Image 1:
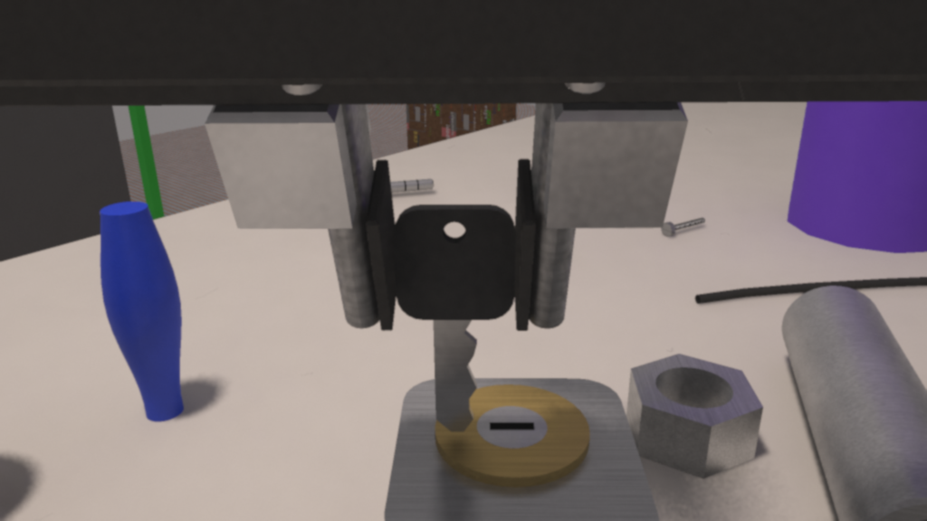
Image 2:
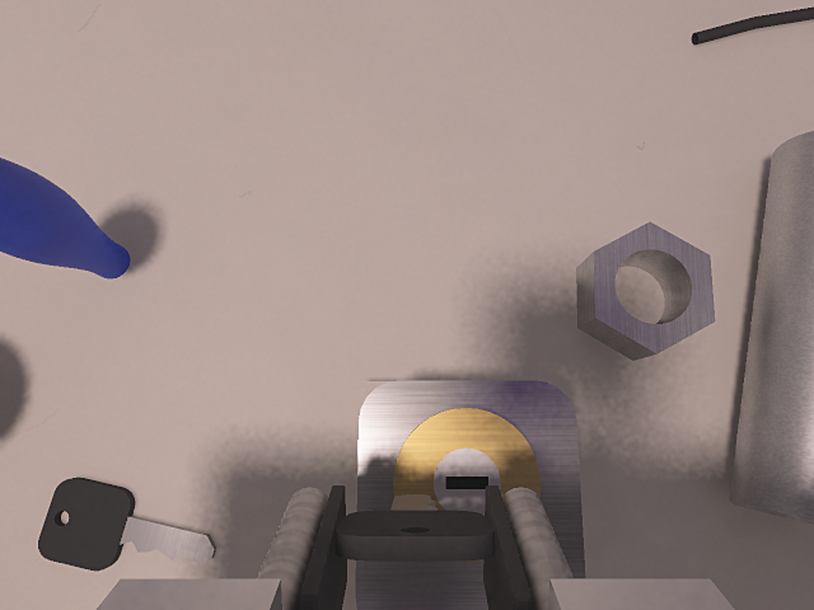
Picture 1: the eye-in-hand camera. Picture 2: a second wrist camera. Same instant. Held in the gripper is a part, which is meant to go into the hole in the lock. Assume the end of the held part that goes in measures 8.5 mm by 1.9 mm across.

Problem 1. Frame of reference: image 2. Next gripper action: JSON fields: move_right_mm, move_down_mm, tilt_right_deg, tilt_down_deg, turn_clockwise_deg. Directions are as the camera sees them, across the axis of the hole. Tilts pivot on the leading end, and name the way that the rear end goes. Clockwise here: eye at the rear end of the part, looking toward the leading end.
{"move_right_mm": 11.1, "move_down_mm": -3.2, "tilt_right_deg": 0, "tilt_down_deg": 0, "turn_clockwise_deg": 0}
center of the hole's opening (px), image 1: (511, 426)
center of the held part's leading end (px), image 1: (457, 428)
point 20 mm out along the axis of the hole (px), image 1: (513, 341)
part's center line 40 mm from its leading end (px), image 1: (454, 244)
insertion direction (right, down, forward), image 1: [0.01, 0.92, 0.39]
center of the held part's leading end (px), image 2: (415, 499)
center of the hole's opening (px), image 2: (467, 482)
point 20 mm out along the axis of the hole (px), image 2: (477, 494)
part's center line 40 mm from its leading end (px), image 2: (415, 537)
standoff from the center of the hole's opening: 2 mm
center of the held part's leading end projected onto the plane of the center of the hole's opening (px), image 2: (415, 498)
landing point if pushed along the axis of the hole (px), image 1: (457, 435)
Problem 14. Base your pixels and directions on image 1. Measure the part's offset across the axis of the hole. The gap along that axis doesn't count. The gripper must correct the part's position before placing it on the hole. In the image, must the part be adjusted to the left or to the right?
To the right
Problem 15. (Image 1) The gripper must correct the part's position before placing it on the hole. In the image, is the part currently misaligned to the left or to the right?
To the left
